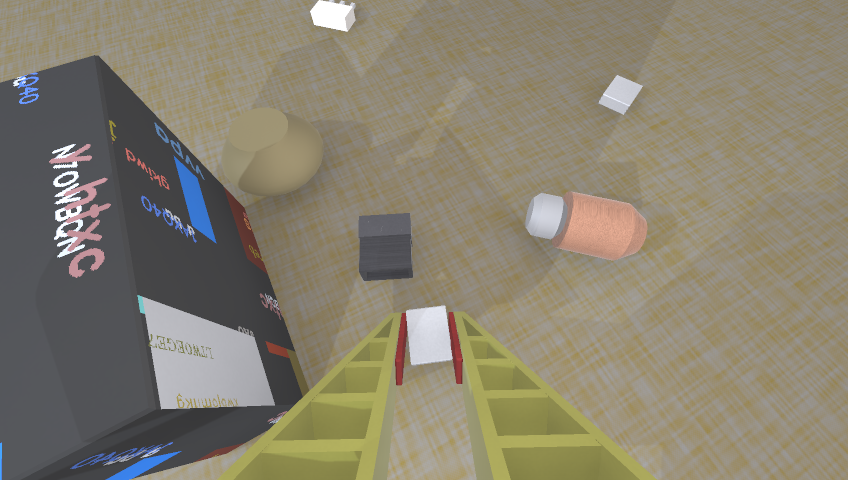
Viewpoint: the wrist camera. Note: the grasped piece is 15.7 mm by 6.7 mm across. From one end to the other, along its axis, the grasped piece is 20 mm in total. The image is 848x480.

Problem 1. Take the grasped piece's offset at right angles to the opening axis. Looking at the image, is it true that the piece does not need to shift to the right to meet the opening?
Yes
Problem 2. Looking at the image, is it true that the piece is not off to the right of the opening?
No
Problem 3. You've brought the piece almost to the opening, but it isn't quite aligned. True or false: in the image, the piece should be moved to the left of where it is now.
True
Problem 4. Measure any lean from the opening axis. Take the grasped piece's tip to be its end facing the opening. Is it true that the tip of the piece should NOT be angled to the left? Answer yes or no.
yes
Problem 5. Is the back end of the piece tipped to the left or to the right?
right
